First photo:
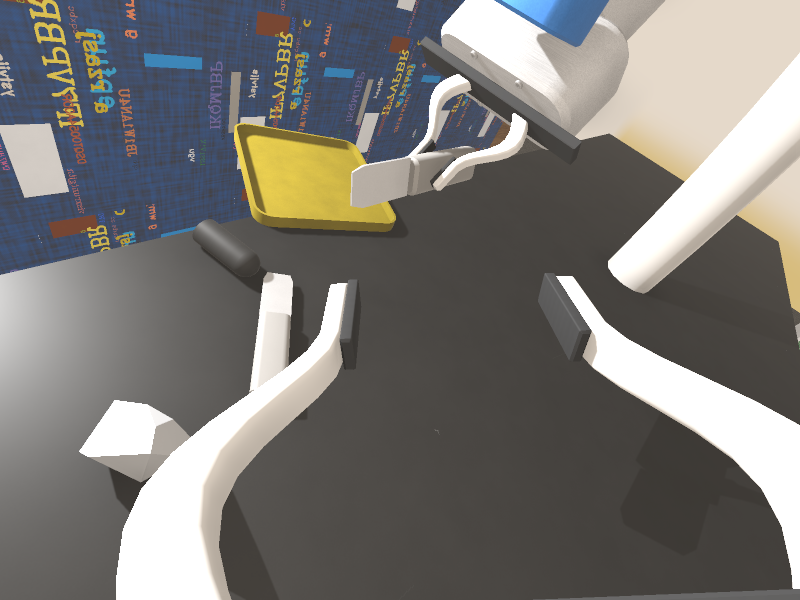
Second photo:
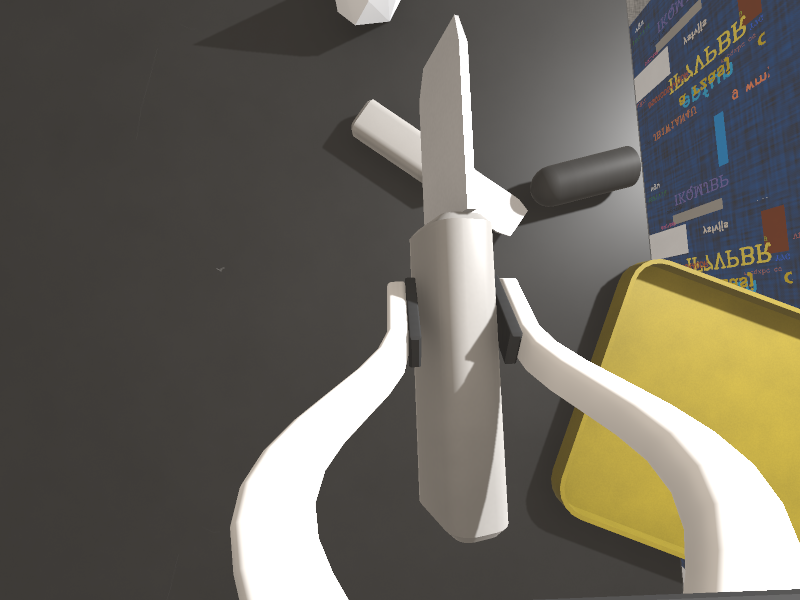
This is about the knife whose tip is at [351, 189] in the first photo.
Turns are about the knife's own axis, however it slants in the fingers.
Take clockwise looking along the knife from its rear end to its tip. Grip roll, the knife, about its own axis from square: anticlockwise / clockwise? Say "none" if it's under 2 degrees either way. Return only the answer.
Clockwise
